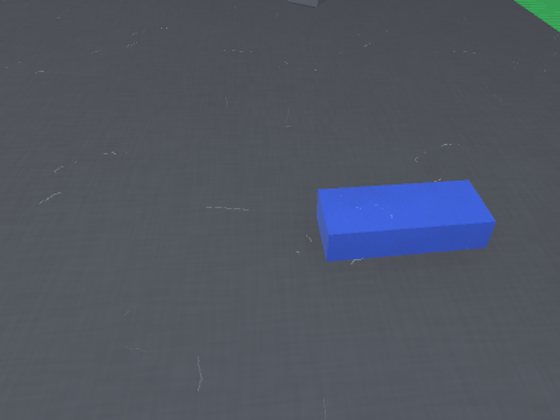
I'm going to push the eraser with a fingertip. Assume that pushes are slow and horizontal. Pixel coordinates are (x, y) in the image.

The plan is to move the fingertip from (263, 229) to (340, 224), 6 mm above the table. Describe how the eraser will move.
It slides along with almost no turn.
